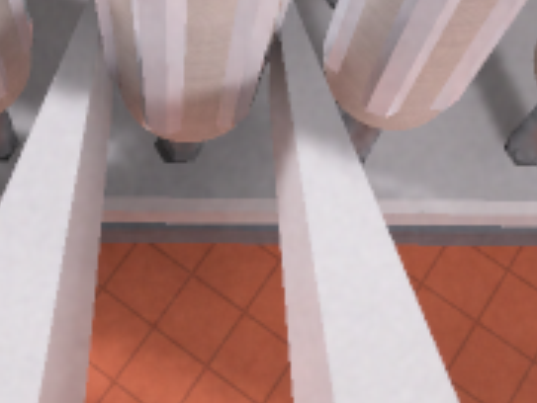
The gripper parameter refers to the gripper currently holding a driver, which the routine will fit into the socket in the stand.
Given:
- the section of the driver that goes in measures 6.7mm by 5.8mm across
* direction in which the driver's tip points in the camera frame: [-0.02, 0.33, 0.94]
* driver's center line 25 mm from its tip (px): [186, 109]
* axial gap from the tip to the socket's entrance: 0 mm
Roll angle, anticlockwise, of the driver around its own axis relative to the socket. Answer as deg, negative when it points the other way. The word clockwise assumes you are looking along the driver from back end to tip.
0
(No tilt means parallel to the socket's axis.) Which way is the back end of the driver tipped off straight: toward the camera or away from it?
The back end is tipped toward the camera.
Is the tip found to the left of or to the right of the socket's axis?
right
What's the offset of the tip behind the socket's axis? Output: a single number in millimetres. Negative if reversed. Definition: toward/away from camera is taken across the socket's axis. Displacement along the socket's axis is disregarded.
0
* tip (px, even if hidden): [184, 146]
